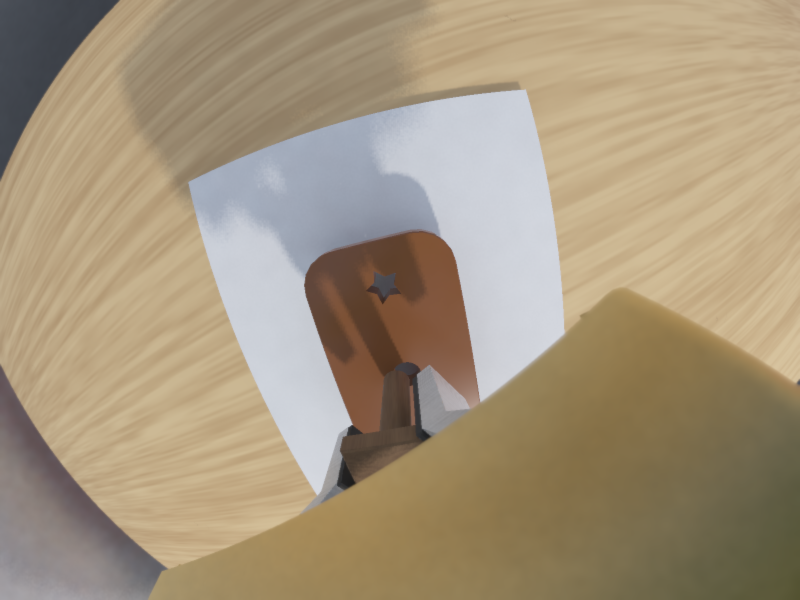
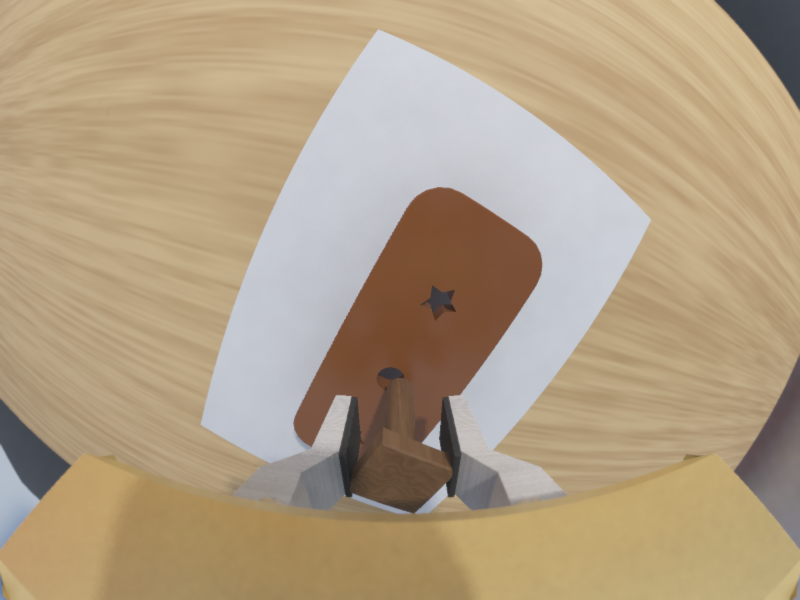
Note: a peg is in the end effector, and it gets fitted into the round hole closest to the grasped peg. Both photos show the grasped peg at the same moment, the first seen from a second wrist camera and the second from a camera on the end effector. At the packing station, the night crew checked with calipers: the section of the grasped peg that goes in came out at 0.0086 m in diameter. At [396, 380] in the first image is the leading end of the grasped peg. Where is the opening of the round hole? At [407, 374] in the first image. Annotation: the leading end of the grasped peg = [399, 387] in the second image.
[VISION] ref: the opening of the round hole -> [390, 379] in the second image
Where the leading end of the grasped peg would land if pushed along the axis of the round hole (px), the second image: [399, 383]
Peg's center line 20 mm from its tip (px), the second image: [399, 424]

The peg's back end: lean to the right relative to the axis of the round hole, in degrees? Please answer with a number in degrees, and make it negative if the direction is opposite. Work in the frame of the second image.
0.0

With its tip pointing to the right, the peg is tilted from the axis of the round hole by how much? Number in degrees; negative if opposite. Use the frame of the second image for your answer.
0.0

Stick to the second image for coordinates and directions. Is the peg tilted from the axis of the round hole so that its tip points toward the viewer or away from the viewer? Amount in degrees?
0.0°
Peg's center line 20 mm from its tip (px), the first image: [395, 416]
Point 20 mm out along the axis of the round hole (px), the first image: [408, 409]

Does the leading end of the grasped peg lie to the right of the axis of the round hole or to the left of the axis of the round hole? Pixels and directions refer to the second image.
Right

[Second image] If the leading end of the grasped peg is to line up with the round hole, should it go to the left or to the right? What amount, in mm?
3.2 mm left
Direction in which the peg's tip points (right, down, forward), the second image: [0.00, -0.30, 0.95]
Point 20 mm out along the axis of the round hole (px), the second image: [388, 414]

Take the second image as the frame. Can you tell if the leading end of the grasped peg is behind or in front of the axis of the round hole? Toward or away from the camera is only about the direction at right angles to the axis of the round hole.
Behind

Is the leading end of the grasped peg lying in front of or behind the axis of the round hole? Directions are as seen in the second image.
Behind
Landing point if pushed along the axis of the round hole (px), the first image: [396, 376]
